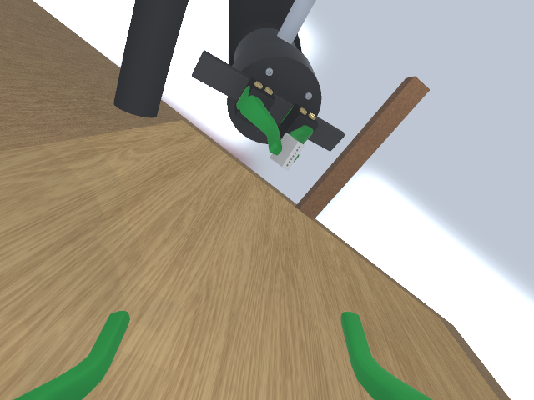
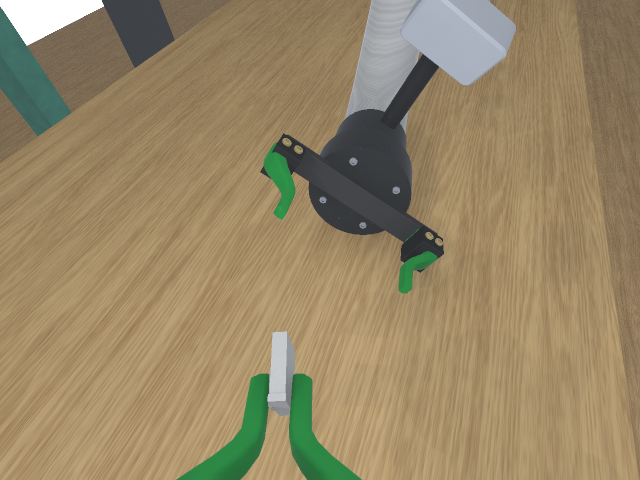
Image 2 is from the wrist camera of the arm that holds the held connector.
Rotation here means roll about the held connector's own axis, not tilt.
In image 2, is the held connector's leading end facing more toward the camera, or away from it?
away
